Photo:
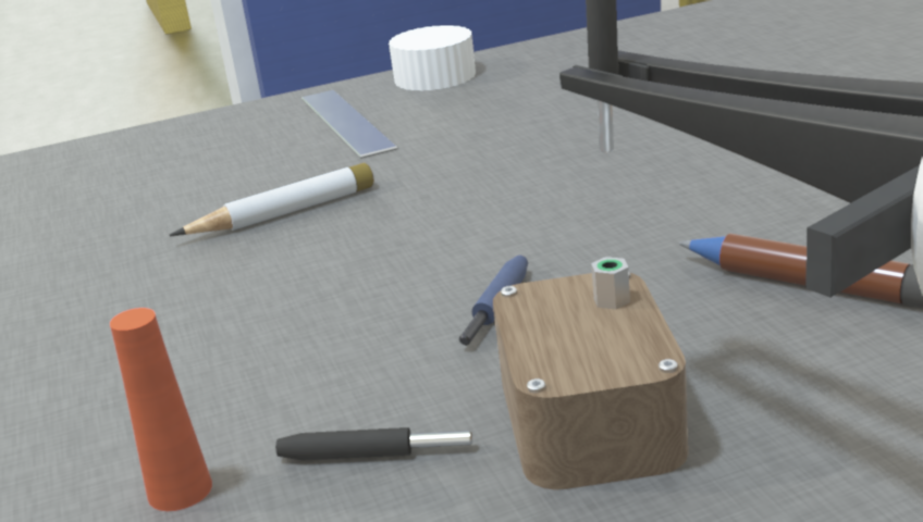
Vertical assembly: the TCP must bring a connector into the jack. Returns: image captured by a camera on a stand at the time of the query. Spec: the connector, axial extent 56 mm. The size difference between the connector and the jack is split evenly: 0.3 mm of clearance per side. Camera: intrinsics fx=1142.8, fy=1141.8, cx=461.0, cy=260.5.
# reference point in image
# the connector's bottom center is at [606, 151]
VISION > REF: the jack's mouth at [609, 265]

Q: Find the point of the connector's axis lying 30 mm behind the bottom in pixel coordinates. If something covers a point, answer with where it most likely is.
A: [602, 43]
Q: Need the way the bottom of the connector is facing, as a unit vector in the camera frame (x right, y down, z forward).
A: [0.09, 0.90, 0.43]
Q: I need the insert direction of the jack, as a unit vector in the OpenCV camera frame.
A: [0.11, 0.89, 0.44]
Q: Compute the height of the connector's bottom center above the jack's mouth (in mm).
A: 34.5 mm
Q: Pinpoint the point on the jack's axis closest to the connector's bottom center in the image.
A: [602, 152]
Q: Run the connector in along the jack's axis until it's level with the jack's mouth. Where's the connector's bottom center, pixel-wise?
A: [613, 263]
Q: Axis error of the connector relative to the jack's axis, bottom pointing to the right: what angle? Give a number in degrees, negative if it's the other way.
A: -1
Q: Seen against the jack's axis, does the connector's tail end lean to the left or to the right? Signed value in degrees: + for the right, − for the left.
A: 1
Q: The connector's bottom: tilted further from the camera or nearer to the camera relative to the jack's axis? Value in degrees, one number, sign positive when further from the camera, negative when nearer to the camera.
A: -1
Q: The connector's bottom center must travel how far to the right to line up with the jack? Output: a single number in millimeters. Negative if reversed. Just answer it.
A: -1.1
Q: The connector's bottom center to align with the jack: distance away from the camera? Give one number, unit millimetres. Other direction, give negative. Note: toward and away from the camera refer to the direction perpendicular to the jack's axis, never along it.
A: -0.8
